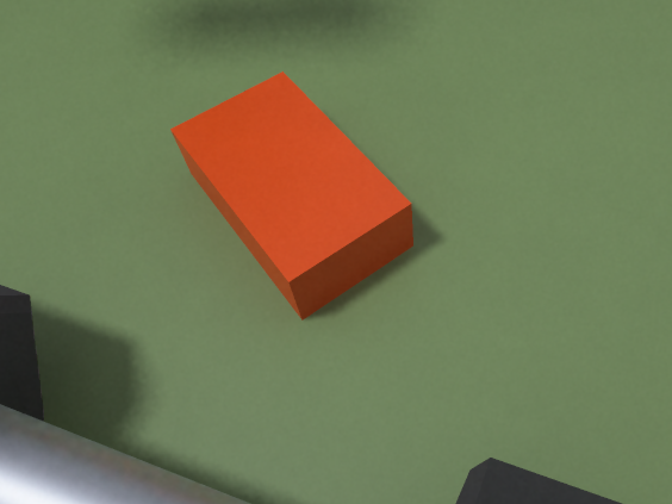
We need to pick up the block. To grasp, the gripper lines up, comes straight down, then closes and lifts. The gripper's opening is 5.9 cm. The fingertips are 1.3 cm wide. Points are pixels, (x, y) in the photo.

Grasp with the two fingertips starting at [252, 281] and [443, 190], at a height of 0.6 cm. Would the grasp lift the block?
Yes.
